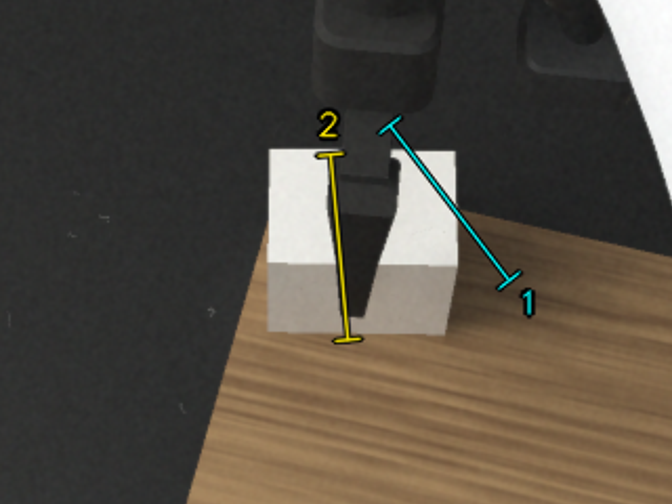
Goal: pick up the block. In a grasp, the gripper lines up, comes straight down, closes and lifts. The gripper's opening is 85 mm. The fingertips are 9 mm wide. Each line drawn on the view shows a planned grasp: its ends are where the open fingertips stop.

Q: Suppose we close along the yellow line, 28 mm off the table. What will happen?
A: It's held firmly, and lifts cleanly.
